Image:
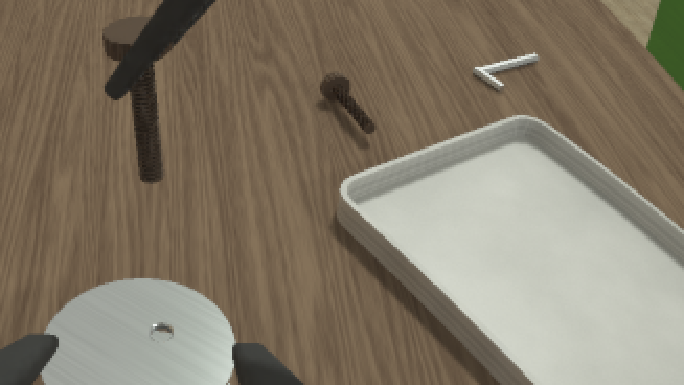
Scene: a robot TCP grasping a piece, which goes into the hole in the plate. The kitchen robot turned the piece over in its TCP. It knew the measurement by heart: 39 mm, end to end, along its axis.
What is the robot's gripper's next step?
It's lined up and straight, so guide it straight in.
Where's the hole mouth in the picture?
(161, 332)
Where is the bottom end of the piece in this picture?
(151, 176)
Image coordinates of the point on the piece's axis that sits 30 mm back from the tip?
(140, 66)
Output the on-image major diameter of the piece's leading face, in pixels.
24 px
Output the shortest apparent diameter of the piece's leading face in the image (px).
14 px
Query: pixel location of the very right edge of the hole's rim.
(172, 331)
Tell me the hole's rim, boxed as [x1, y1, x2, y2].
[150, 324, 172, 340]
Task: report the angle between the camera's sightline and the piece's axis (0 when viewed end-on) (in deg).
54°
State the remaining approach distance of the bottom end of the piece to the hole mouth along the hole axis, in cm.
5.6 cm
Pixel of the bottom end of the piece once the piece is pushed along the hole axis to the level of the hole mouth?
(160, 332)
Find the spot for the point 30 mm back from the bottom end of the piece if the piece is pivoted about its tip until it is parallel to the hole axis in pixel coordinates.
(144, 67)
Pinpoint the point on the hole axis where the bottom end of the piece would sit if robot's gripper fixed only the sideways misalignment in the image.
(152, 177)
